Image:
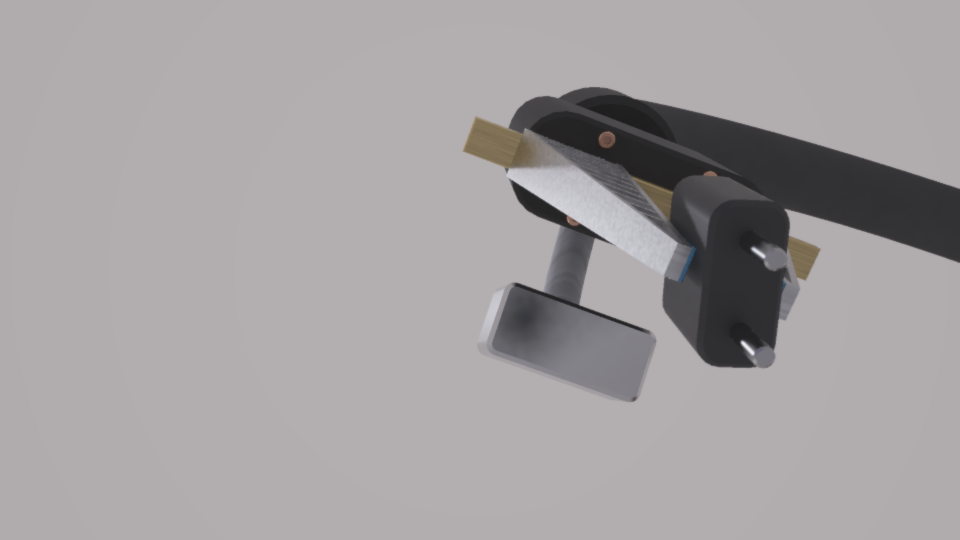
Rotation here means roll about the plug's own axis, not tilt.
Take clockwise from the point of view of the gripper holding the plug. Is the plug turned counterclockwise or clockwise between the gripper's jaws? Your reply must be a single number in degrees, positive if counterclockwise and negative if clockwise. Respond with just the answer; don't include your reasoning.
-18.1
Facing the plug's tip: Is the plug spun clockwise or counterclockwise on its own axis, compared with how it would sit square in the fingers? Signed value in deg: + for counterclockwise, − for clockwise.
+18.1
